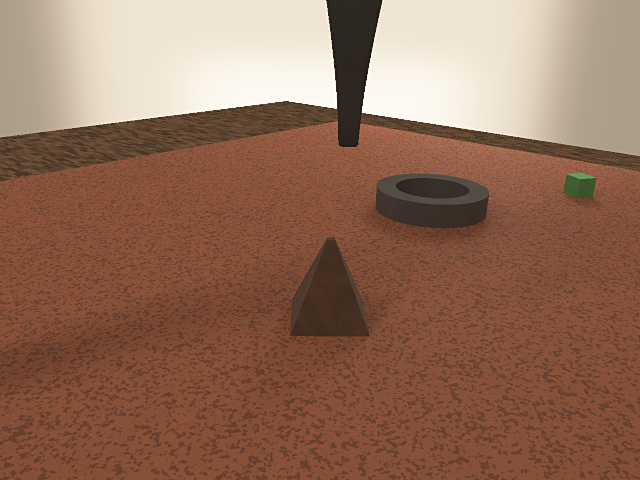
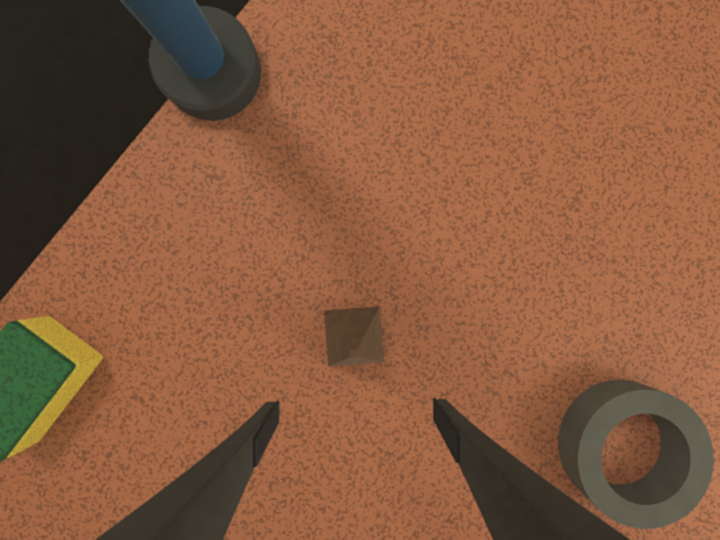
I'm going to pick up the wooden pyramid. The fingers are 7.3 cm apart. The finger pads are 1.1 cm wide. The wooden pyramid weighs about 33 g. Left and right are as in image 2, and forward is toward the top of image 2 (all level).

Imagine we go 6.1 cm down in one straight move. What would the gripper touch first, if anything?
Nothing
